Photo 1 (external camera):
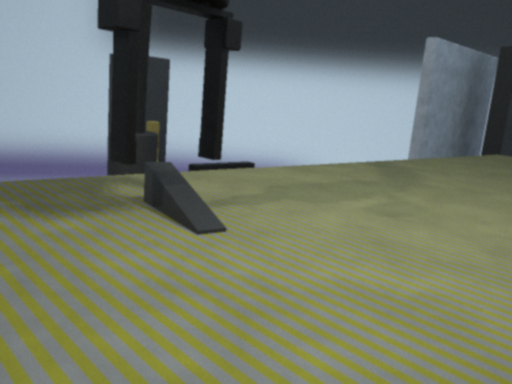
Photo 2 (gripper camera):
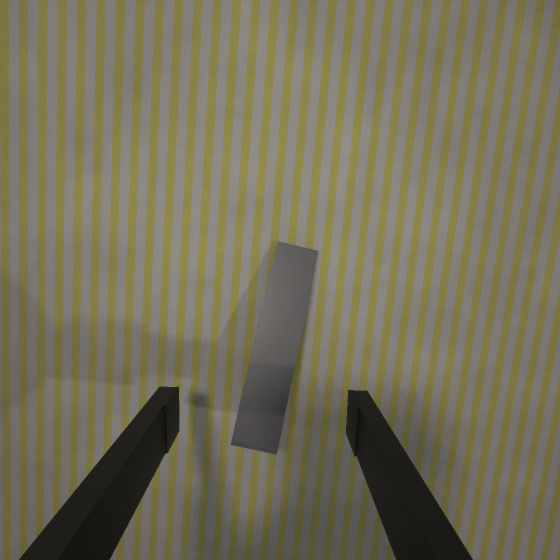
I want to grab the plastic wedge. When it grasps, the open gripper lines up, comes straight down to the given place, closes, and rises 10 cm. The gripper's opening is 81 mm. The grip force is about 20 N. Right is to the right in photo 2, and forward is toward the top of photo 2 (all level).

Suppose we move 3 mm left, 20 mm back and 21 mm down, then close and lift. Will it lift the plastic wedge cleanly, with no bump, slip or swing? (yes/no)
yes

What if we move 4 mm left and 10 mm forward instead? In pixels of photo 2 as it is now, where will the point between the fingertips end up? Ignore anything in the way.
(254, 390)

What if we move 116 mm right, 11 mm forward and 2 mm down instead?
(499, 385)

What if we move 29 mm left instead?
(202, 410)

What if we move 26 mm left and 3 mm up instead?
(209, 413)

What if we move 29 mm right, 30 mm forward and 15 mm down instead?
(320, 341)

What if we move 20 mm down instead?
(264, 391)
